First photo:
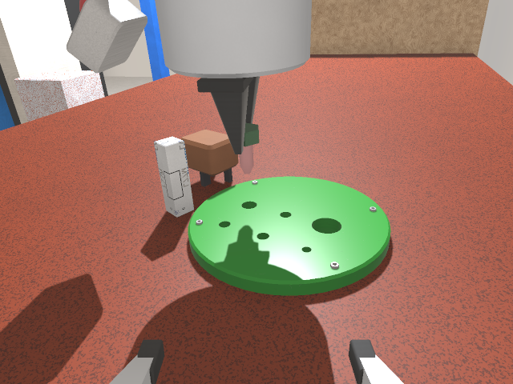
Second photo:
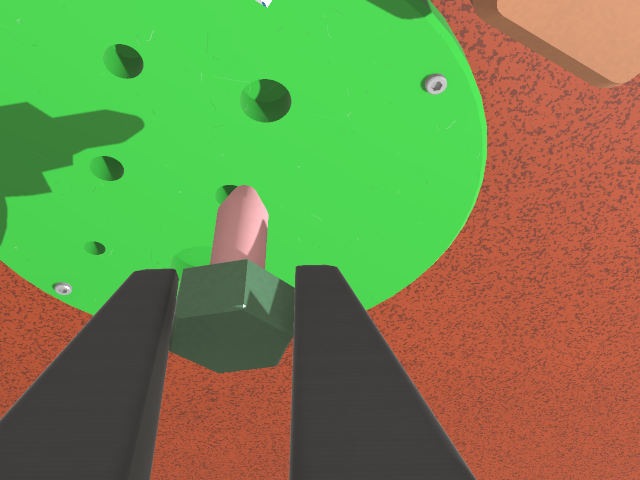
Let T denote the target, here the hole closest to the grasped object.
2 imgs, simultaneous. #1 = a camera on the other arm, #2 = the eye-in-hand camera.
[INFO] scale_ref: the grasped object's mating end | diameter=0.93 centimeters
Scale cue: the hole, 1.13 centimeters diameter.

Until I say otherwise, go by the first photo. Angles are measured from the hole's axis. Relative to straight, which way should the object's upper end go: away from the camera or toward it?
Its upper end should go away from the camera.

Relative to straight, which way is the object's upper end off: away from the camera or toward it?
Its upper end is off toward the camera.

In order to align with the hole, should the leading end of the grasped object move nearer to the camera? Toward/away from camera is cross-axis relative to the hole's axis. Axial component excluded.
no

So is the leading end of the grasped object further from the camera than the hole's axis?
no
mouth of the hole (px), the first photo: x=249, y=205
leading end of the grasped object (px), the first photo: x=247, y=172
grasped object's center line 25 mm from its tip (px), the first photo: x=245, y=138
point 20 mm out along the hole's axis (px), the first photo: x=247, y=180
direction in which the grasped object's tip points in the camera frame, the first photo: [0.04, 0.87, 0.50]
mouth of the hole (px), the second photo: x=265, y=101
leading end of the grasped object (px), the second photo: x=245, y=193
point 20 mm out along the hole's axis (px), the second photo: x=265, y=161
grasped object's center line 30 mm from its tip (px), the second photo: x=231, y=330
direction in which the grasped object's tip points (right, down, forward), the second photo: [-0.01, -0.76, 0.65]
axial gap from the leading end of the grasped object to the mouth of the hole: 2.8 cm
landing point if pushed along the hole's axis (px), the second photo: x=247, y=106
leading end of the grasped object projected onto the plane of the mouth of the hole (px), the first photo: x=249, y=207
